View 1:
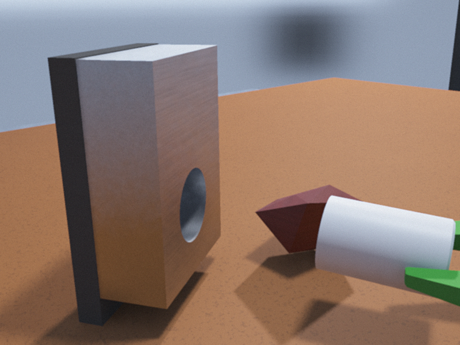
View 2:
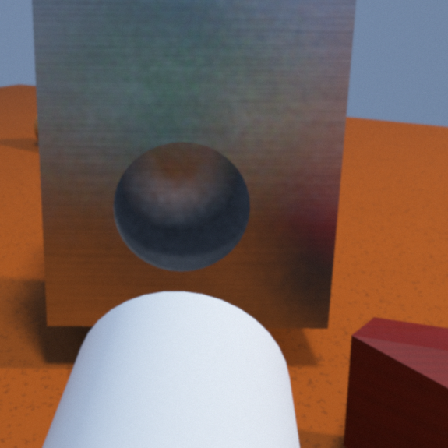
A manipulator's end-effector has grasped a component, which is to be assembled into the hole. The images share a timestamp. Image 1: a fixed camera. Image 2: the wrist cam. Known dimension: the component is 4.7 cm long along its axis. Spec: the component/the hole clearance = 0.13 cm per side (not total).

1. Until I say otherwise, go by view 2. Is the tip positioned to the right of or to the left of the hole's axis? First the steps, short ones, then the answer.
Tip at (181, 384), hole at (181, 208)
Gap along the axis ≈ 57.9 mm
Pushed straight in, it lands at (175, 230)
Its miss has a component of 6.8 px to the left
Scale that way ≈ 4.12 px/mm
Offset = 6.8 / 4.12 = 1.7 mm
=> Left
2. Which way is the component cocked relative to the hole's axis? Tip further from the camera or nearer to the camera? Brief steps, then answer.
If it were straight, the component would be seen about 37° from end-on
It's seen about 41° from end-on
Its back end leans 41 - 37 = 4° further from the camera, so its tip points nearer to the camera
=> Nearer
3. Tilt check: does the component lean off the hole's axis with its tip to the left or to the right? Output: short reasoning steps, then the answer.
Tip at (181, 384)
10 mm back along its center line: (174, 440)
If it were straight, that would be at (182, 436)
The difference has a component of 8.3 px to the left
At about 7.96 px/mm, that's 8.3 / 7.96 = 1.0 mm
Its back end leans asin(1.0 / 10) = 6° that way, so its tip points to the right
=> Right
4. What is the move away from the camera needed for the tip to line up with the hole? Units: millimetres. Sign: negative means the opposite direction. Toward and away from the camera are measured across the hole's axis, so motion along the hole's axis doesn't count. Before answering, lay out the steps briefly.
View 2: tip at (181, 384), hole at (181, 208)
View 1: tip at (324, 232), hole at (193, 204)
Let g be the gap along the axis, d the offset away from view 2's camera, and s the offset to the right in view 2
s ≈ -1.6 mm
In view 2 it looks 24.9 mm out along the axis: 0.34 g + 0.94 d + 0.02 s = 24.9
In view 1 it looks 54.8 mm out along the axis: 0.94 g + 0.15 d + 0.3 s = 54.8
Solving: g = 57.9 mm, d = 5.6 mm
=> -5.6
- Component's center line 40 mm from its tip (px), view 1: (427, 254)
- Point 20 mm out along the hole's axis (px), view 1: (237, 209)
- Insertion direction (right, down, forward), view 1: [-0.96, -0.08, 0.28]
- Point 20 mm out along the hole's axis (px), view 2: (183, 241)
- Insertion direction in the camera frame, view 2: [0.00, -0.24, 0.97]
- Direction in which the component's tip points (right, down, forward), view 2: [0.11, -0.31, 0.95]
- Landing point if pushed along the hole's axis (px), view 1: (193, 217)
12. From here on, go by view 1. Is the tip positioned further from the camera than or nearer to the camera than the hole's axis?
Further
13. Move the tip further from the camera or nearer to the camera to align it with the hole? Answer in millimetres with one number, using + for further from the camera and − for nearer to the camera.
-1.1
